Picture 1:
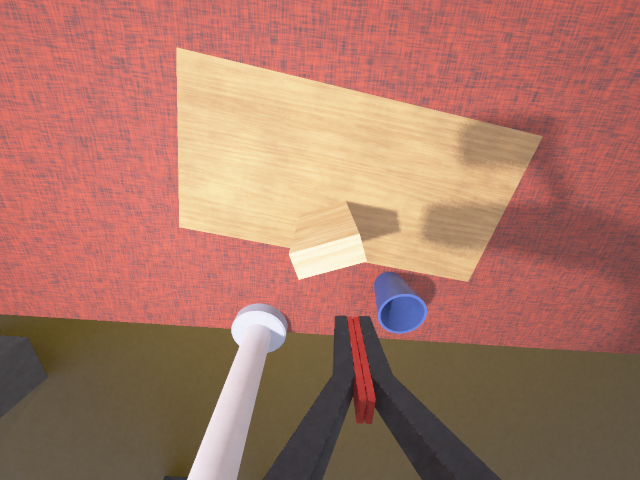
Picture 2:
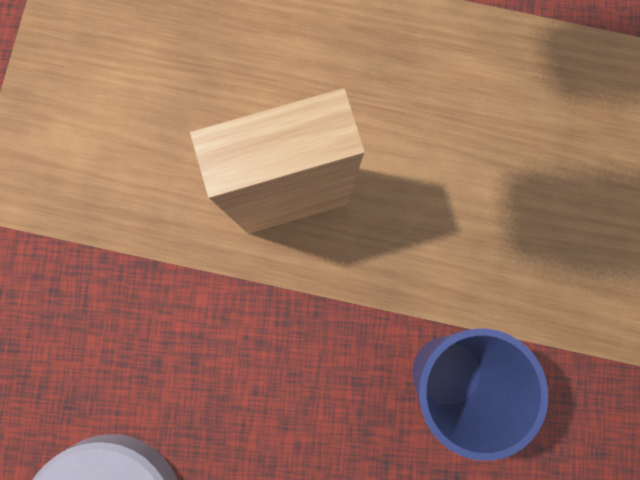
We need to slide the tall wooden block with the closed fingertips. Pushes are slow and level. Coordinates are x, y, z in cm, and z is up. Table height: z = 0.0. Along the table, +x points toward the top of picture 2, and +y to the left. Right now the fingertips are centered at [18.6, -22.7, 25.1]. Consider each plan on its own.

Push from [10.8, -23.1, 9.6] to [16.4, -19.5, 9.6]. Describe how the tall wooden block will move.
It starts to tip over.

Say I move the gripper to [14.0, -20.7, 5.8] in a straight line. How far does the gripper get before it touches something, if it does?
About 12.7 cm

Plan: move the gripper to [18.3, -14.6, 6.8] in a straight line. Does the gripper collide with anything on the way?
No

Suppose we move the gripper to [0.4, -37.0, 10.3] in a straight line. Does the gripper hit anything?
No.
